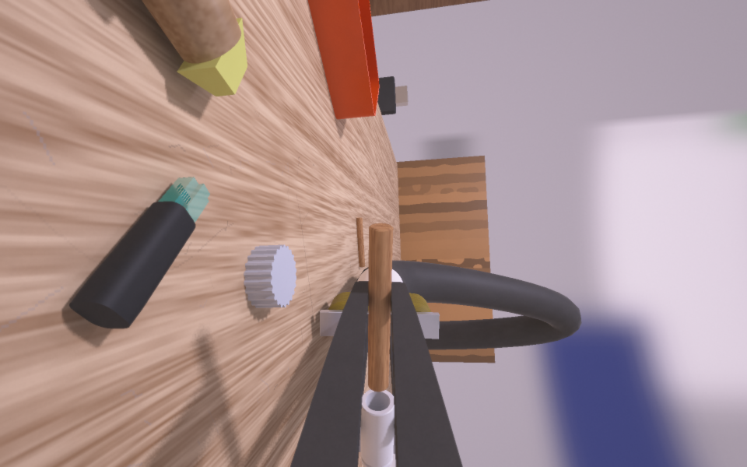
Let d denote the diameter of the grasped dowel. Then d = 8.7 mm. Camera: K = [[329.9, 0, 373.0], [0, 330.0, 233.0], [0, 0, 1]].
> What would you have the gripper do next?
It's lined up and straight, so push it straight in.
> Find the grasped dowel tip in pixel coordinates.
[378, 385]
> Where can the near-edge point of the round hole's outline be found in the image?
[377, 411]
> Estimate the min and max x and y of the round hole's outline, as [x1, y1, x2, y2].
[365, 391, 390, 411]
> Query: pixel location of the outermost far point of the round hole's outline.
[377, 391]
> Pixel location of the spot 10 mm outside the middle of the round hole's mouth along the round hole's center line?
[378, 382]
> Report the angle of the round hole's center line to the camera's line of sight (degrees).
45
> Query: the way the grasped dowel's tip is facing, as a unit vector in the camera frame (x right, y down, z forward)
[-0.01, 0.95, 0.31]
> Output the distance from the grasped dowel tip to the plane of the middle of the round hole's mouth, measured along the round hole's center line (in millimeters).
8
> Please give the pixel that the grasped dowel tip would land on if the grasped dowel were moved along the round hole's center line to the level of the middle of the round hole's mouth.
[377, 400]
